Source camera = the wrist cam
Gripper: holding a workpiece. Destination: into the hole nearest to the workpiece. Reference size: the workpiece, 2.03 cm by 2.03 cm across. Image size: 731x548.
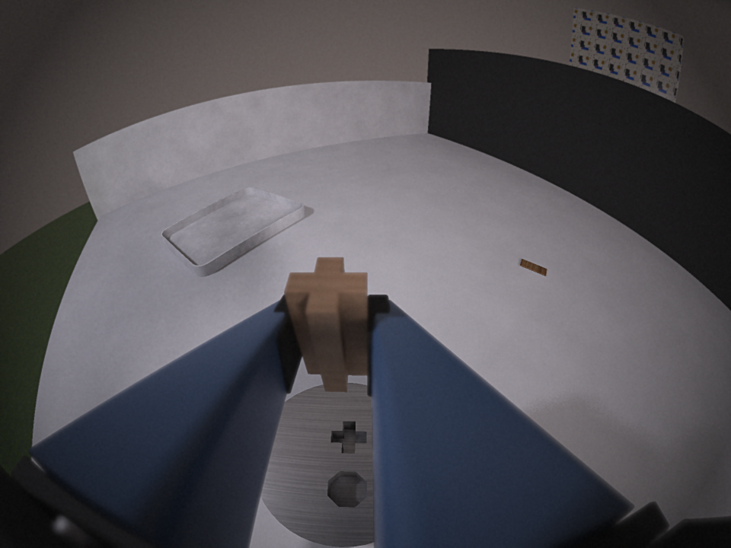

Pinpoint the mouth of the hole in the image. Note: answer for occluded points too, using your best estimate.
(348, 437)
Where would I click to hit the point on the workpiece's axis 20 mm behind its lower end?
(332, 331)
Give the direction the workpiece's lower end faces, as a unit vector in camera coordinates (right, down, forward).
[0.00, 0.76, 0.65]
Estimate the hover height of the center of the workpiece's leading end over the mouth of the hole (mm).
80
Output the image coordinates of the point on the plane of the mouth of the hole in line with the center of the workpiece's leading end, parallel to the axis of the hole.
(348, 437)
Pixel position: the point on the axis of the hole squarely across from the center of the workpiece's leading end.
(337, 366)
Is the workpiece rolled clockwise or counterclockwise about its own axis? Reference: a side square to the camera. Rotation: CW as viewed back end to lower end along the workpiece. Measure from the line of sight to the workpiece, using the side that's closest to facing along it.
clockwise
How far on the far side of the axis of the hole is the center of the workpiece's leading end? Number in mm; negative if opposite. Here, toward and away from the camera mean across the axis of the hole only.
0
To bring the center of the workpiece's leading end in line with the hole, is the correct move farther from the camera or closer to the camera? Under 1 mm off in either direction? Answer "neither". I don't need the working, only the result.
neither
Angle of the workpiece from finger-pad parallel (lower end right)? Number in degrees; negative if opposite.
0
